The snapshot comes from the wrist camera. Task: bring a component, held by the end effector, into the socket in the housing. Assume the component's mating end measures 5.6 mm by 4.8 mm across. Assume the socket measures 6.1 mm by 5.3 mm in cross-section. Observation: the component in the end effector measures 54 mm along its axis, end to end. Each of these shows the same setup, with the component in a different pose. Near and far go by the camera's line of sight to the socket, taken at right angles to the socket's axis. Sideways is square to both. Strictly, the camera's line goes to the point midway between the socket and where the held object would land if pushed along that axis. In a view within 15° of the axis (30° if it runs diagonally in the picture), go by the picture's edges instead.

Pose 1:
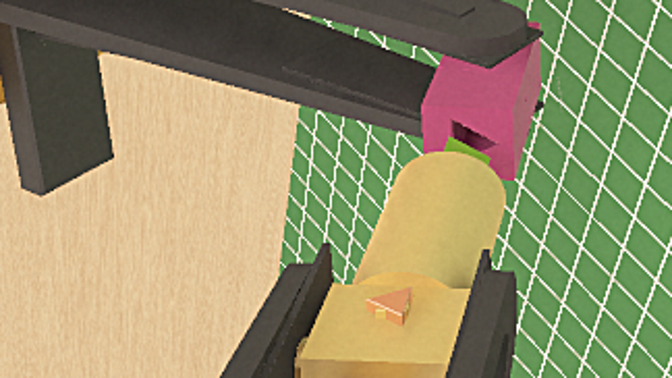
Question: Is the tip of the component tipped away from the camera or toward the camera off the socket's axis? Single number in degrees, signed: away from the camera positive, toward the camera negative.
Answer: 0
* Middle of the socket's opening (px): (468, 143)

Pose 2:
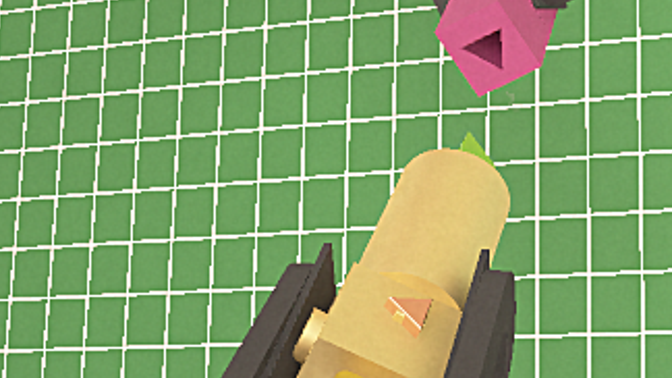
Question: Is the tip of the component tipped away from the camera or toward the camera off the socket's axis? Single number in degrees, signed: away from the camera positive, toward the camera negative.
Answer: -2
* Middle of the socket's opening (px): (488, 49)

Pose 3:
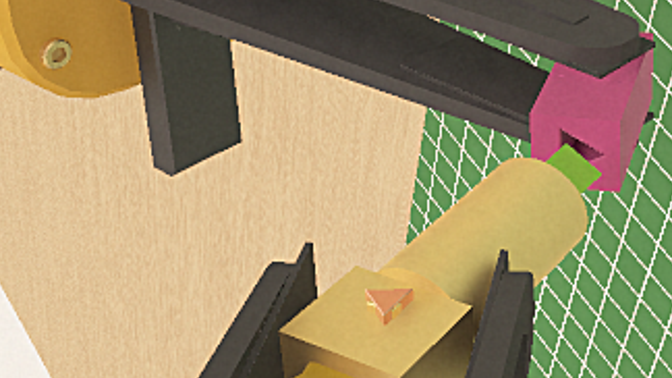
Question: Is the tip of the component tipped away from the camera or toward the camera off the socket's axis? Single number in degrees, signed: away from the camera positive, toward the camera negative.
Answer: -8
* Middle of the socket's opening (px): (575, 153)

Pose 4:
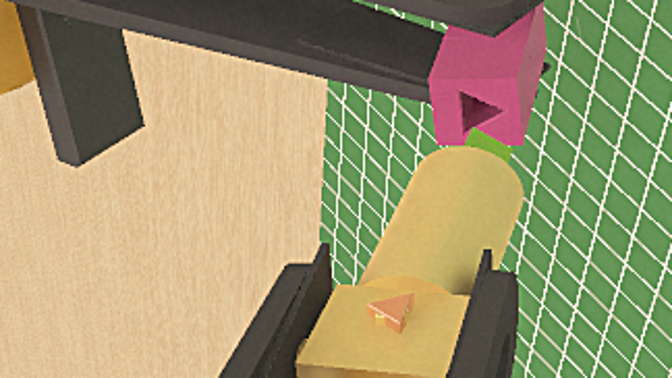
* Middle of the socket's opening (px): (476, 112)

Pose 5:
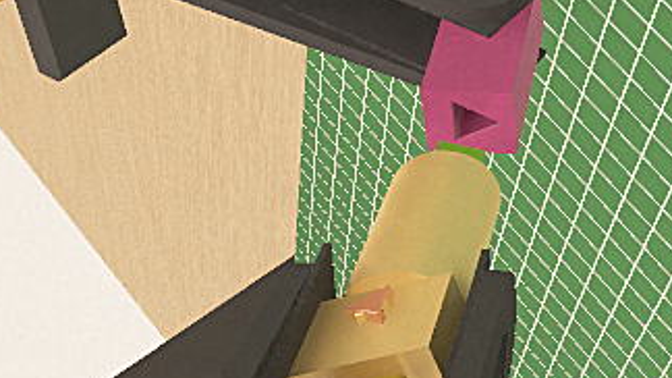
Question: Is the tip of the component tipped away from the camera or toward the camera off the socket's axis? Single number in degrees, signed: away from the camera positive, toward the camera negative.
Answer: 13
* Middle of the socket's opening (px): (469, 122)

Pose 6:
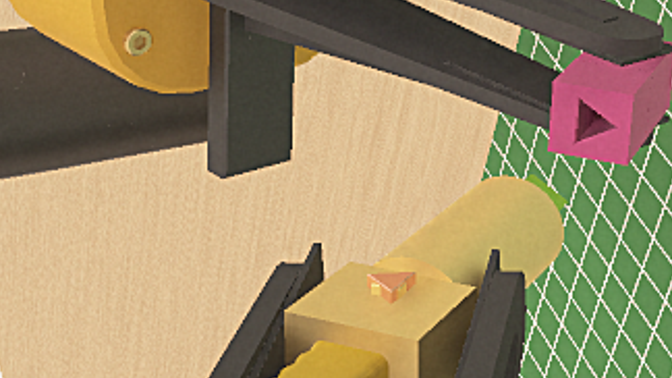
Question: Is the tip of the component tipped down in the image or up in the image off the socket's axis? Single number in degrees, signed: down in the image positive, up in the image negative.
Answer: 1
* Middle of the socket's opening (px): (590, 123)

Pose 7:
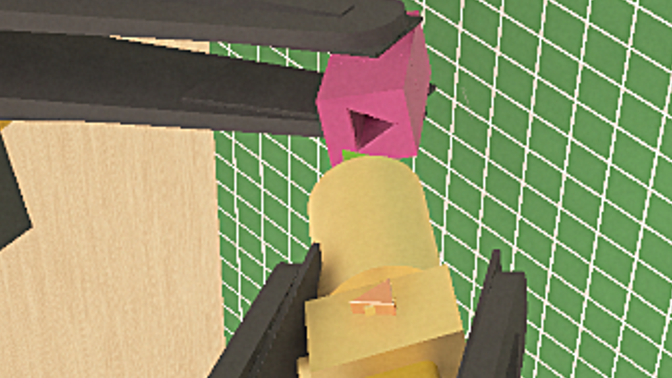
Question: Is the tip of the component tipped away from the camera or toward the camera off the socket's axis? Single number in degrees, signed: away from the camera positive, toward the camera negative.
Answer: 4
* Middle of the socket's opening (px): (367, 128)

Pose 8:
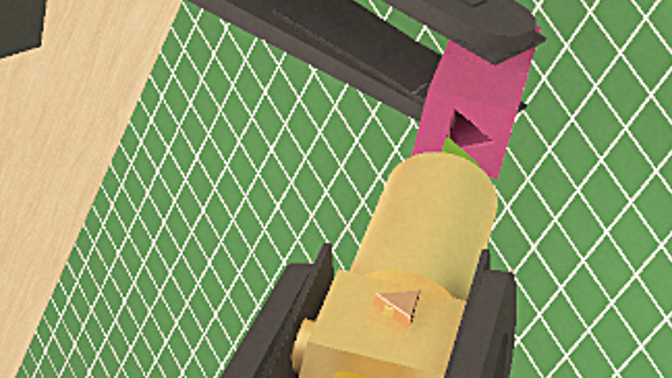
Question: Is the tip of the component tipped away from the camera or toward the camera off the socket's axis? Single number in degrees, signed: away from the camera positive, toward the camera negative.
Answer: 1
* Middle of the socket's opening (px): (463, 134)
